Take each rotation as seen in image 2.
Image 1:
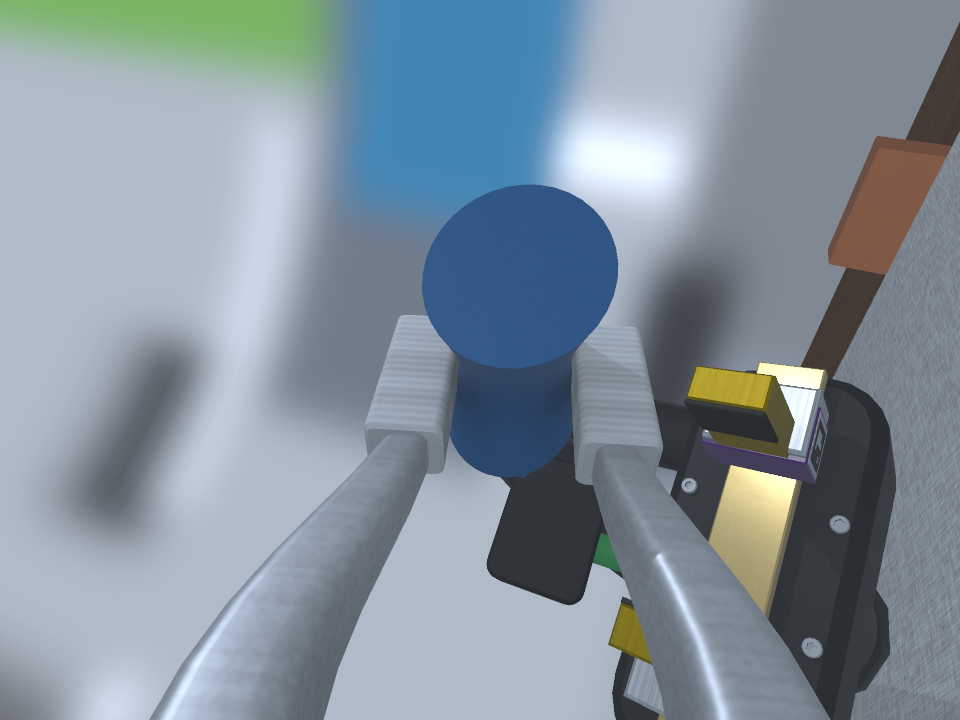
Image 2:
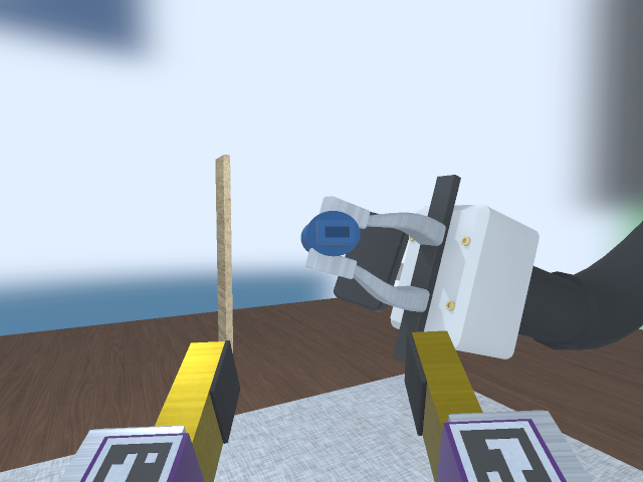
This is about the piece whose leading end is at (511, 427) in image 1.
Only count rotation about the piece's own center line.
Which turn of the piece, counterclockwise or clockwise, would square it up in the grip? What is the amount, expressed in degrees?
Clockwise, 16 degrees

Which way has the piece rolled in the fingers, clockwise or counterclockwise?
Counterclockwise
